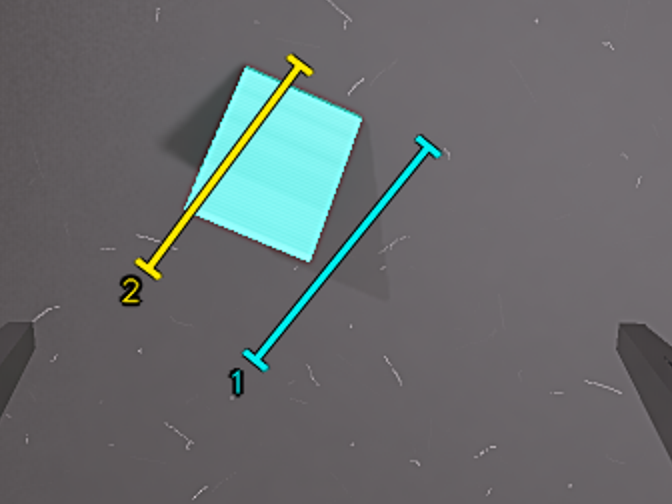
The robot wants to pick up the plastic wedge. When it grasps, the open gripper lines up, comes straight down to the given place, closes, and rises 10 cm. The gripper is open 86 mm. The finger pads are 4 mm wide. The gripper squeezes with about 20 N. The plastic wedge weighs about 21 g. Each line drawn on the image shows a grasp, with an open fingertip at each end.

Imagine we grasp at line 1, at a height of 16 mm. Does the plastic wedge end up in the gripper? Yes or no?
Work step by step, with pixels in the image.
Open fingertips: [255, 360] and [428, 146]
Way in: clear.
Between the pads: nothing. They close 8 mm to the side of it.
Answer: No
